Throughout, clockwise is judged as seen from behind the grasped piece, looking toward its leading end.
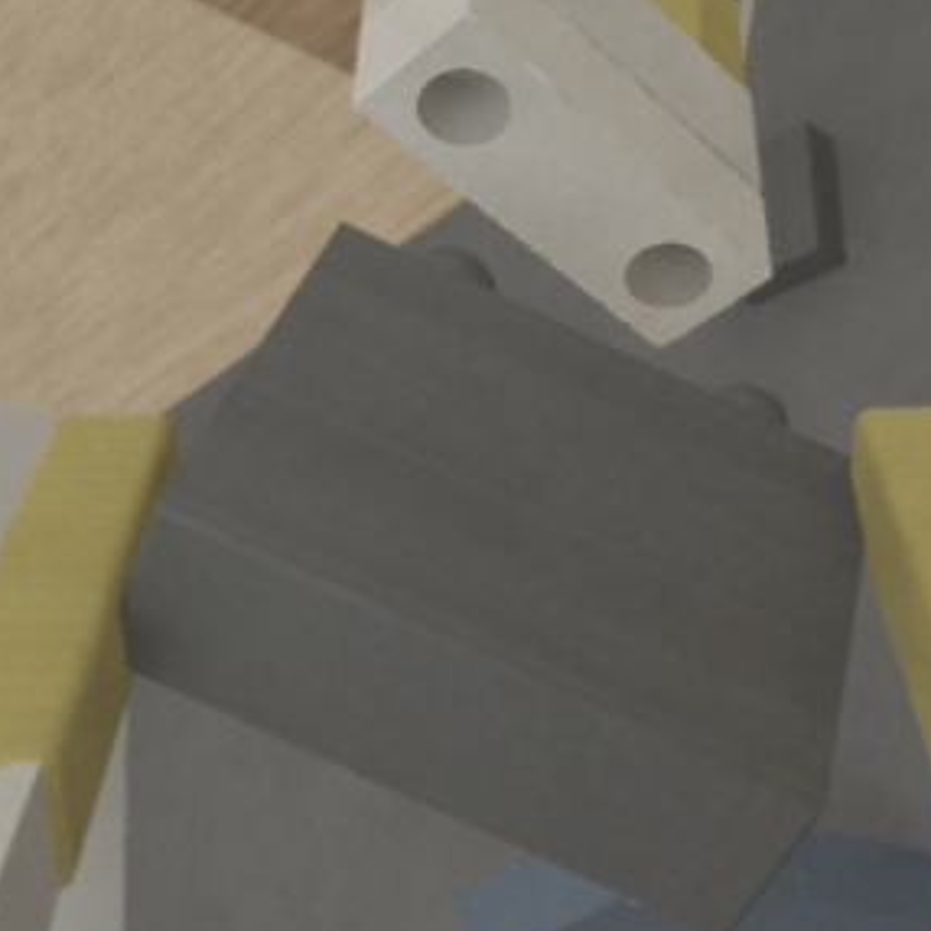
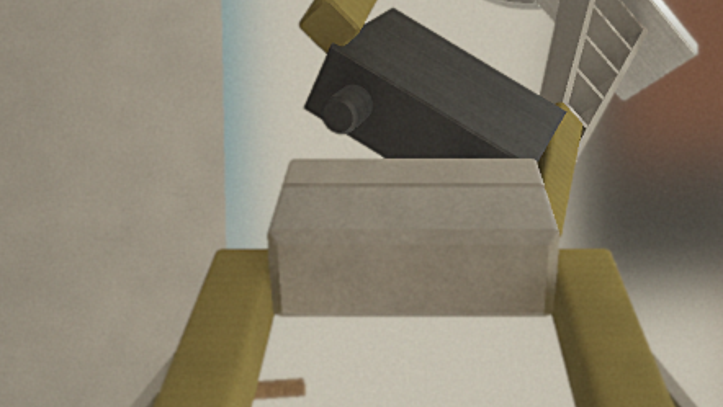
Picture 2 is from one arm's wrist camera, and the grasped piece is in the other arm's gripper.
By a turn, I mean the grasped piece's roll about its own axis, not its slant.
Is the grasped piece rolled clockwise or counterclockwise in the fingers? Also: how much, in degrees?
Clockwise, 21°
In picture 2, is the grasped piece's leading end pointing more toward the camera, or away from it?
Toward
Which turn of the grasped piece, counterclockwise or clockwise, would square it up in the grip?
Counterclockwise
